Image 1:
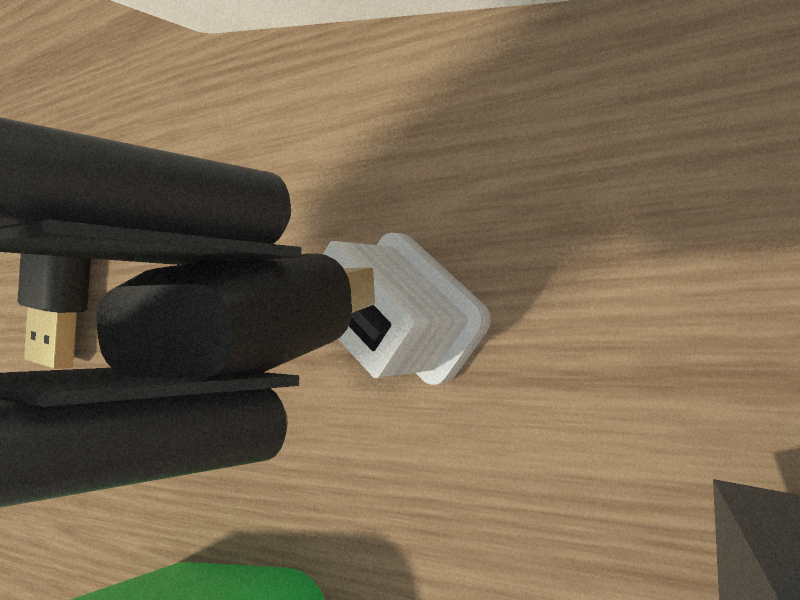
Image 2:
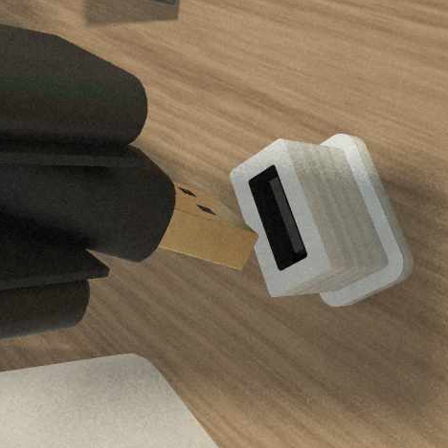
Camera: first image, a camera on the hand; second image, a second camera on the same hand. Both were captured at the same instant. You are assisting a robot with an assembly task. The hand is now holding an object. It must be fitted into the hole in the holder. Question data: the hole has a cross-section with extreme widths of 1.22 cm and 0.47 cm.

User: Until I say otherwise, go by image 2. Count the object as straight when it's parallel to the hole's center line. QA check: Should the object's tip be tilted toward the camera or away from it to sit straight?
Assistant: The tip should be tilted 13° away from the camera.
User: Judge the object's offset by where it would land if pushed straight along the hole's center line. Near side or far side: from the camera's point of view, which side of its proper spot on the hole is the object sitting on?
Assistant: Far side
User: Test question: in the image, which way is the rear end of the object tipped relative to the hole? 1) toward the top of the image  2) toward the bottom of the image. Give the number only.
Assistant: 1
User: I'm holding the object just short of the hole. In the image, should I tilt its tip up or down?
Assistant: Up
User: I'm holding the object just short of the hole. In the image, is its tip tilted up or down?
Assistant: Down
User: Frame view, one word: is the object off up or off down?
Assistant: down
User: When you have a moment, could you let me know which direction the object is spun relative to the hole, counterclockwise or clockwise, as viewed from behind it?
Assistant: Counterclockwise
